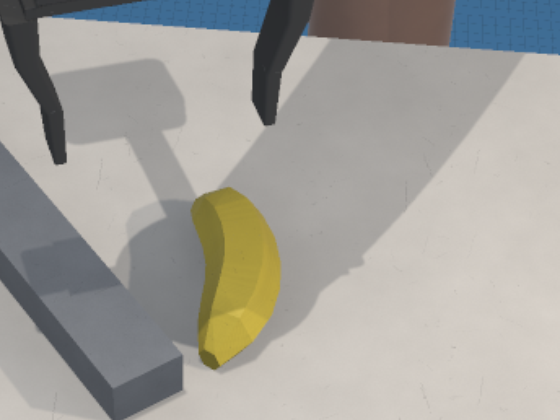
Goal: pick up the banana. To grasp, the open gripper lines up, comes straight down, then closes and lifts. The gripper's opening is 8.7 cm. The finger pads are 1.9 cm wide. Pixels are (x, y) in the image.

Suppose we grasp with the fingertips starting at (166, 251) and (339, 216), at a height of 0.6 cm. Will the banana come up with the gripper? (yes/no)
yes
